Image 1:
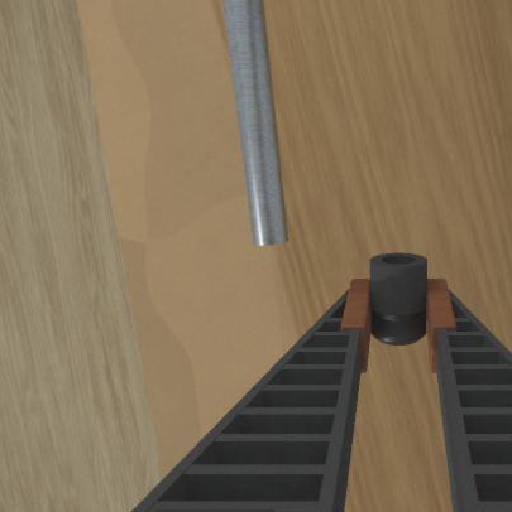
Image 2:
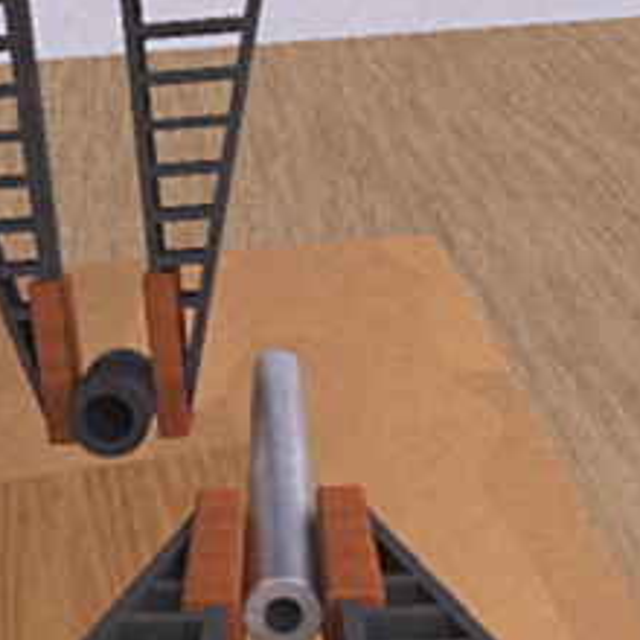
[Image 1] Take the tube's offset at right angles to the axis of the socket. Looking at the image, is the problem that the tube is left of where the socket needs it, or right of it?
It's left of it.
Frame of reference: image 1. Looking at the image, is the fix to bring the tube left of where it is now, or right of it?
The fix is to bring it right.
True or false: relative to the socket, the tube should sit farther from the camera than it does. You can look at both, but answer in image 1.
True
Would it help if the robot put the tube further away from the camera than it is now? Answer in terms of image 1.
Yes
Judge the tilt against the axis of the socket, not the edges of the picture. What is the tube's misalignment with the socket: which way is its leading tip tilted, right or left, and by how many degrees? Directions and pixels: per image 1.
Right, 2 degrees
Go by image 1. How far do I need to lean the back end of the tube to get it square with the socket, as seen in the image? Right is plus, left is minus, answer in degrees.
2°
